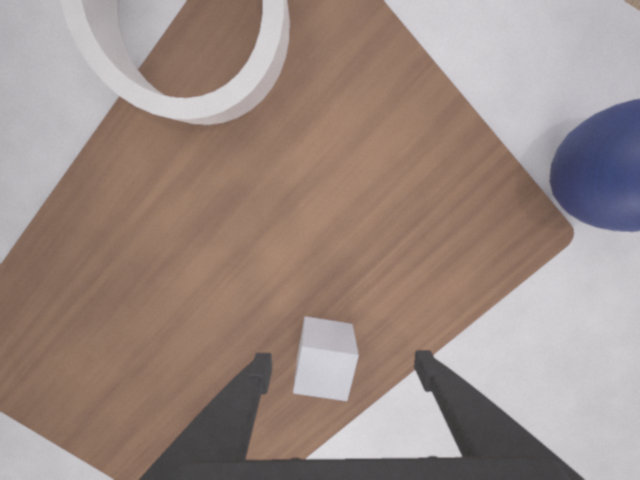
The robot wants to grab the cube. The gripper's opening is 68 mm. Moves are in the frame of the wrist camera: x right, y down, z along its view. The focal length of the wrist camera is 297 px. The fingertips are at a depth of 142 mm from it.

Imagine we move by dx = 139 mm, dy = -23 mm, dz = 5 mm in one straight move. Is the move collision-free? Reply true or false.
true

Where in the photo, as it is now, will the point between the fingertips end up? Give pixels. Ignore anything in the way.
(622, 309)

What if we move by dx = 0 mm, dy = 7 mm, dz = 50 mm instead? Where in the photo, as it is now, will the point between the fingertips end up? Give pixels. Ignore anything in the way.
(337, 340)

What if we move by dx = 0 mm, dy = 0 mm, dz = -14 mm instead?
(345, 373)

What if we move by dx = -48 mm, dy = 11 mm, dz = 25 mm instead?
(253, 361)

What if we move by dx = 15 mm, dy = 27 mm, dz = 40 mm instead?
(362, 377)

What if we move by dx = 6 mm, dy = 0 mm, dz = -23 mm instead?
(362, 382)
